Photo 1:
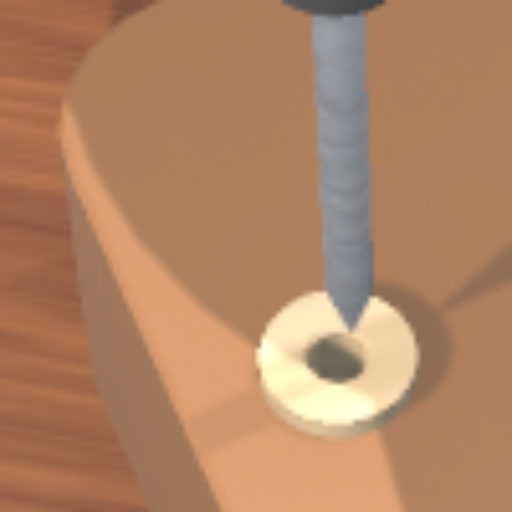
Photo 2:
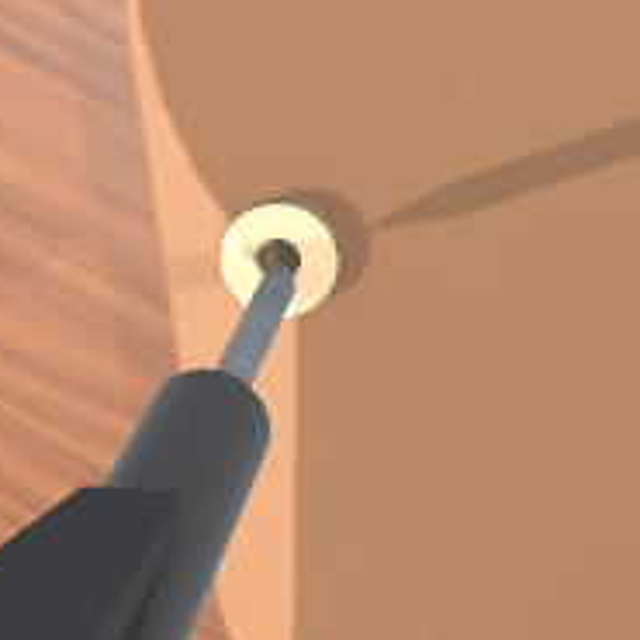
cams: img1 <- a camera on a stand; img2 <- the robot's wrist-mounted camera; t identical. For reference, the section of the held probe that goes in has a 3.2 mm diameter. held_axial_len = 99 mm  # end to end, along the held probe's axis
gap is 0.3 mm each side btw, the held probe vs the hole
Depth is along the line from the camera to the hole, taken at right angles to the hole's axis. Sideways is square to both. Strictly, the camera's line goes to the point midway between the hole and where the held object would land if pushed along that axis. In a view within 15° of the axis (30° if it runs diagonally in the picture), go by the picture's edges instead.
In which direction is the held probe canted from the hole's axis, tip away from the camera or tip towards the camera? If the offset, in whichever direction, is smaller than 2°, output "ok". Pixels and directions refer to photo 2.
ok
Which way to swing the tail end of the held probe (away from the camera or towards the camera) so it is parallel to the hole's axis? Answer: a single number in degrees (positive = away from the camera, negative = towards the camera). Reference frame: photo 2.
0
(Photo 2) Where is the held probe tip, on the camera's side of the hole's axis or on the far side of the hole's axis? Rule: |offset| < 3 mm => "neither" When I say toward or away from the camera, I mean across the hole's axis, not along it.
neither
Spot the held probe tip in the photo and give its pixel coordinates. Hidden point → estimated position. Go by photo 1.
(351,328)
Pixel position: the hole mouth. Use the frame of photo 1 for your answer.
(337,355)
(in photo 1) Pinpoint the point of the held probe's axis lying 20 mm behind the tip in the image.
(343,147)
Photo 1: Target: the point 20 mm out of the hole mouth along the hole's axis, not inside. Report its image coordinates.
(329,177)
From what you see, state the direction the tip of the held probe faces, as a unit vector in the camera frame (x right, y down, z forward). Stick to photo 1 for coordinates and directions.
[0.05, 0.70, 0.72]
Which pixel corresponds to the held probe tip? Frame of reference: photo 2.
(285,269)
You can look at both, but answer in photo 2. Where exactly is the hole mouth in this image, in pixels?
(278,260)
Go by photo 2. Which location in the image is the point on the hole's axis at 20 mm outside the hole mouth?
(242,333)
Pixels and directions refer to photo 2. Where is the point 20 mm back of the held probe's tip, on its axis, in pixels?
(249,343)
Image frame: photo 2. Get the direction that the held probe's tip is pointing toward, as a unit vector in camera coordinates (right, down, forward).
[0.04, -0.29, 0.96]
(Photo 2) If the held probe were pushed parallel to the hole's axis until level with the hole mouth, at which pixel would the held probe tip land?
(290,260)
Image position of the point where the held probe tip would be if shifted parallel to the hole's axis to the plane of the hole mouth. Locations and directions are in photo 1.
(352,351)
